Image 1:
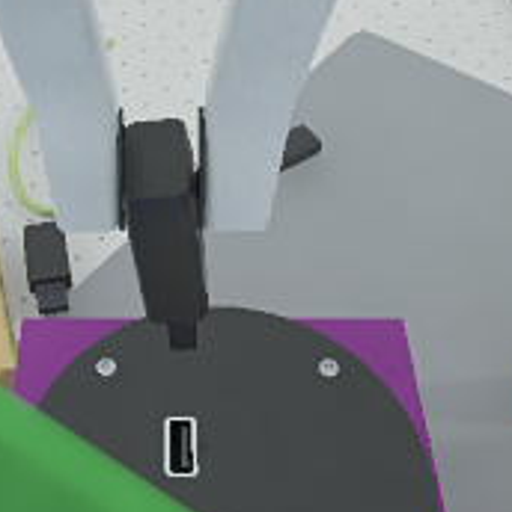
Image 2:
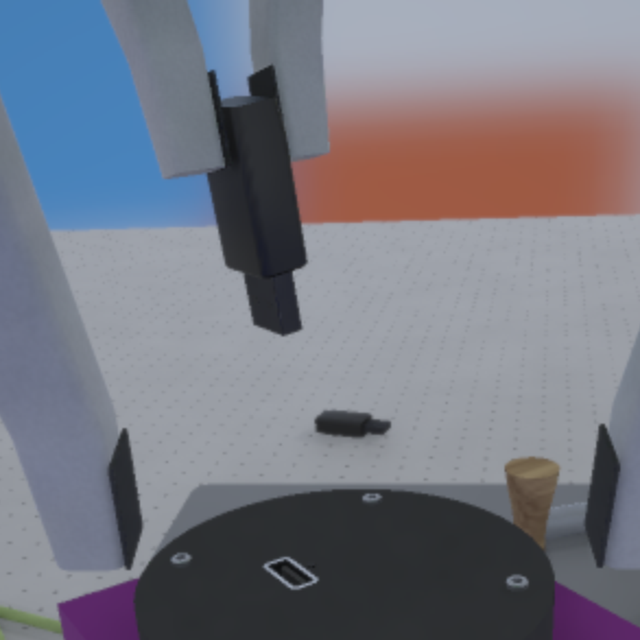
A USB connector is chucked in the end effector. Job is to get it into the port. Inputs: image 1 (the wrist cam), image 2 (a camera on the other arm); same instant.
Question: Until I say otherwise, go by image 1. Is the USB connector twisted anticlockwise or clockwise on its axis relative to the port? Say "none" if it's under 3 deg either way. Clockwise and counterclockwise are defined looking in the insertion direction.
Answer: none

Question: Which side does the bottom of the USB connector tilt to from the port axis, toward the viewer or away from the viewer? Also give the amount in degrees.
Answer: 0 deg

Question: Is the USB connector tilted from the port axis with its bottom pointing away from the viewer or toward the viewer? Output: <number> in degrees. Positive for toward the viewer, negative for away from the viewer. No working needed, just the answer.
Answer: 0

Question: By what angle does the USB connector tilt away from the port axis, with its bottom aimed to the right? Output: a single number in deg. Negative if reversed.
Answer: 6

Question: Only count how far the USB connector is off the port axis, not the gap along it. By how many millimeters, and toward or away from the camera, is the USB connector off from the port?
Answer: 4 mm toward the camera.
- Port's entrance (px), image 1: [180, 446]
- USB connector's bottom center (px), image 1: [183, 321]
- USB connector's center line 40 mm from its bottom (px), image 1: [156, 163]
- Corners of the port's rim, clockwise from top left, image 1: [169, 420], [191, 420], [193, 473], [169, 472]
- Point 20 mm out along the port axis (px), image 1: [182, 402]
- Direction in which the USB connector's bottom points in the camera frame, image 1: [0.15, 0.66, 0.73]
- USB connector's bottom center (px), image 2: [277, 327]
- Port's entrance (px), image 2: [290, 573]
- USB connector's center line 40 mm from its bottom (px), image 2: [236, 108]
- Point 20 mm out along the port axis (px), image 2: [283, 490]
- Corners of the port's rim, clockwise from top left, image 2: [266, 565], [286, 558], [315, 580], [294, 587]
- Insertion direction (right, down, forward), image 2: [0.06, 0.89, 0.44]
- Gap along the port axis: 56 mm
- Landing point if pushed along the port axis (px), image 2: [298, 580]
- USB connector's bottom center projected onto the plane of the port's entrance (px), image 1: [179, 462]
